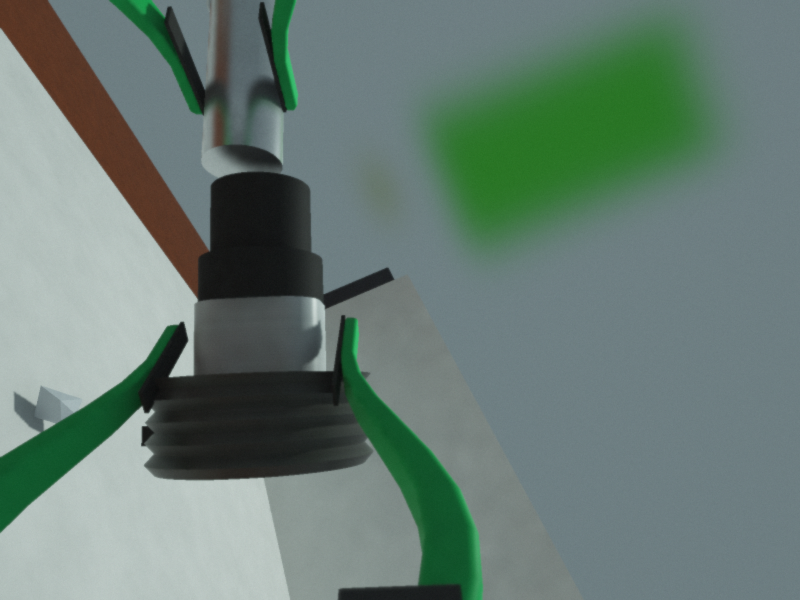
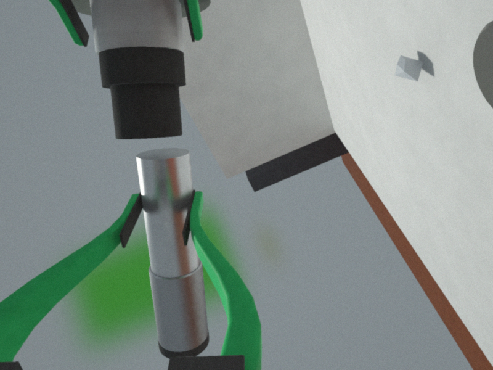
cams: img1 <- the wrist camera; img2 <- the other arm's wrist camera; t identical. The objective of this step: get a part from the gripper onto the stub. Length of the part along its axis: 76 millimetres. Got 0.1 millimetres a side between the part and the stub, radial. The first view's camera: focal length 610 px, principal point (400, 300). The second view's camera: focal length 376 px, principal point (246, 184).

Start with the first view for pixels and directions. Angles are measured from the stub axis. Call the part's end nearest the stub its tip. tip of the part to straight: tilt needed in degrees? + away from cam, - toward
+7°
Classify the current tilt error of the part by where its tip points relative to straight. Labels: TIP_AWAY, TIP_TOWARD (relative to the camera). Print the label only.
TIP_TOWARD
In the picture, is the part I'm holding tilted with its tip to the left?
Yes
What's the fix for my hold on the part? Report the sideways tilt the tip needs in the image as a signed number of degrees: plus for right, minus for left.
2°
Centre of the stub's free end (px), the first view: (242, 165)
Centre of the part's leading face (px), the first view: (261, 189)
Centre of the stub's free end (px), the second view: (163, 153)
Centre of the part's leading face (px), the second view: (149, 136)
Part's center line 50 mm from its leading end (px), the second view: (138, 10)
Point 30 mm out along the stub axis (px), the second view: (154, 80)
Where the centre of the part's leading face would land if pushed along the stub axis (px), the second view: (151, 153)
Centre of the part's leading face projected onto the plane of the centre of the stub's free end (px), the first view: (261, 166)
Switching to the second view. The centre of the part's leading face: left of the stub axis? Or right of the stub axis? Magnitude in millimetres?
Left, 4.7 mm
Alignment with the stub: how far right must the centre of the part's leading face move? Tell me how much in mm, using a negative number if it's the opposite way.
4.7
